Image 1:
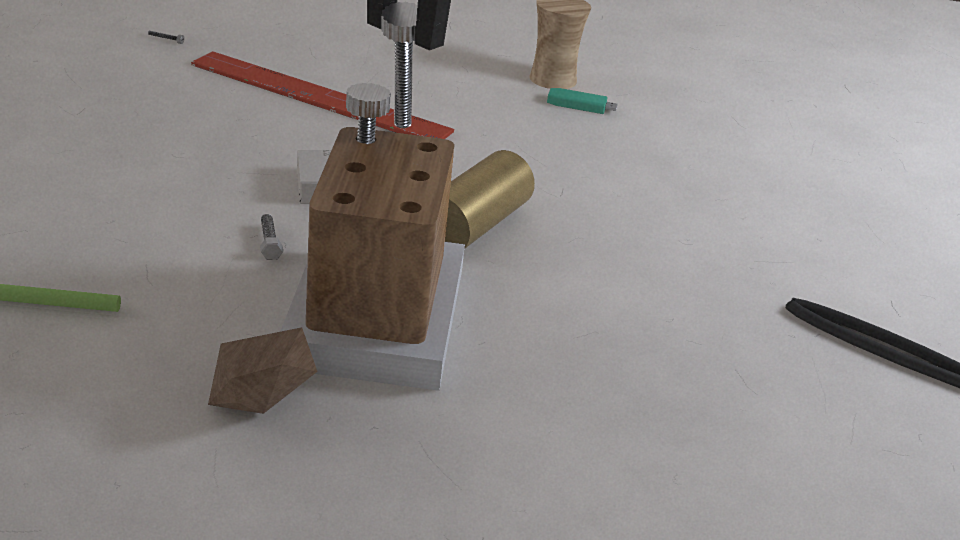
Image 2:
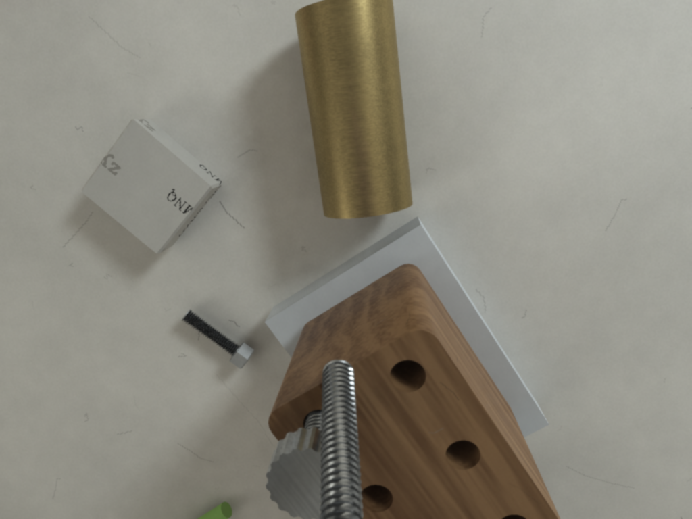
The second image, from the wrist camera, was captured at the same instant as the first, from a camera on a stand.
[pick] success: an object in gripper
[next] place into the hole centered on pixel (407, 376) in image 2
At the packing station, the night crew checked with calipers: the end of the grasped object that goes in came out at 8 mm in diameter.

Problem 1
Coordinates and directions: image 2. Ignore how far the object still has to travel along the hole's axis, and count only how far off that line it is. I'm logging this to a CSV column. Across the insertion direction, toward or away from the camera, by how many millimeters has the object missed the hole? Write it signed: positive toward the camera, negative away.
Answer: 3
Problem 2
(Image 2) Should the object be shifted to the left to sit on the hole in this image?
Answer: No
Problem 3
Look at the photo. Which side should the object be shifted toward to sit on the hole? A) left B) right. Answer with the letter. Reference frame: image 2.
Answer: B
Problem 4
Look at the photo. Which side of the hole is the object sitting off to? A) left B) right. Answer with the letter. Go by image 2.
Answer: A
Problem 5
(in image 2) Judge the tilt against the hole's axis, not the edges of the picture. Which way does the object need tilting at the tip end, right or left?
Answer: Right
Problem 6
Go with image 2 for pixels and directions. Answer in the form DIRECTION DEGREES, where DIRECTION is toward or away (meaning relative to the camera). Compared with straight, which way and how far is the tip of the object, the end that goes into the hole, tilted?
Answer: toward 11
